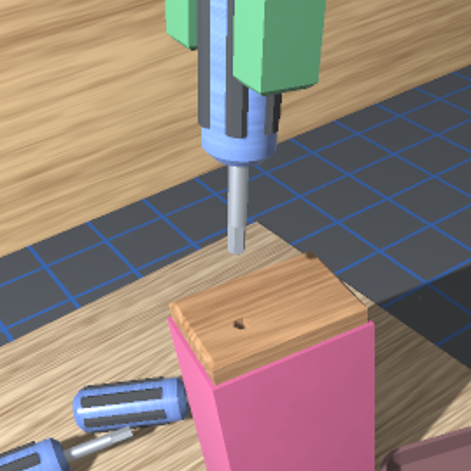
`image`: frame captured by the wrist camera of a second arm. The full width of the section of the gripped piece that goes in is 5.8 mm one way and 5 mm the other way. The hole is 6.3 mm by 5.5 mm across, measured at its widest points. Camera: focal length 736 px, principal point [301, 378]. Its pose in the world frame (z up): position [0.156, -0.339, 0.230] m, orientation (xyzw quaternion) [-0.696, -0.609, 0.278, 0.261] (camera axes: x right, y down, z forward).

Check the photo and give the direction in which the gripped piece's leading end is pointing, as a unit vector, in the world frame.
[0.05, -0.16, -0.99]

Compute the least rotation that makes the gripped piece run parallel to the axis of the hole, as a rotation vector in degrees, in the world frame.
[9, 3, 0]

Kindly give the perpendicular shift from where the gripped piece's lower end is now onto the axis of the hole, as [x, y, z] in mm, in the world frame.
[4.4, -1.7, 0.0]

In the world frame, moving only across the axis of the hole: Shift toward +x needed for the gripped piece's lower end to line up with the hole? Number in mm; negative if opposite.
4.4

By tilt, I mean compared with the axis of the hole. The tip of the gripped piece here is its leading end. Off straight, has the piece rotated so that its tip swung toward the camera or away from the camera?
Toward the camera

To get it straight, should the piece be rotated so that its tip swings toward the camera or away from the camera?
Away from the camera

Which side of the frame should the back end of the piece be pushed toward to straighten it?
Left

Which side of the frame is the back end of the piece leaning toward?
Right

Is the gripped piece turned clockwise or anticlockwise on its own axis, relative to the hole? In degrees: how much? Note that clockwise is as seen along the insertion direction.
Hard to tell from this view: probably between 21° clockwise and 16° anticlockwise. A closer look or another angle would help.

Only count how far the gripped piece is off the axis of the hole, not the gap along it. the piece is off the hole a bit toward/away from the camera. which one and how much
away, 4.3 mm

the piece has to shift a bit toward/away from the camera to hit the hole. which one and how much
toward, 4.3 mm
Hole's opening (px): [241, 323]
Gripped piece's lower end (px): [236, 250]
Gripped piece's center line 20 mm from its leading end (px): [237, 192]
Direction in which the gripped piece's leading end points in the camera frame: [-0.08, 0.75, 0.66]
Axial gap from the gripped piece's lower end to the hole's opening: 26.1 mm
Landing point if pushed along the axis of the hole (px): [246, 314]
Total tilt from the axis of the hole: 10°
